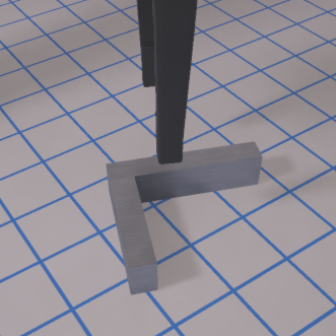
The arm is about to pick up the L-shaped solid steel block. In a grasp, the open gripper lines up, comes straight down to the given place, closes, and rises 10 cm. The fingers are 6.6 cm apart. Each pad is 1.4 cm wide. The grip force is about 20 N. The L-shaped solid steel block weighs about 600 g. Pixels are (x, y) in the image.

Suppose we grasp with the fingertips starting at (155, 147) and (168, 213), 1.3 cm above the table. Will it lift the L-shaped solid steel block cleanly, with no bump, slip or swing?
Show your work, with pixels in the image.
Way in: clear.
The fingers overlap it by 1.3 cm from their tips.
Width at the pads: 1.7 cm
Once gripped, the pads press on it head-on.
Weight: about 600 g
Center of mass: (163, 197), 1.9 cm horizontally from the middle of where it's gripped
The pads can hold that.
Answer: Yes
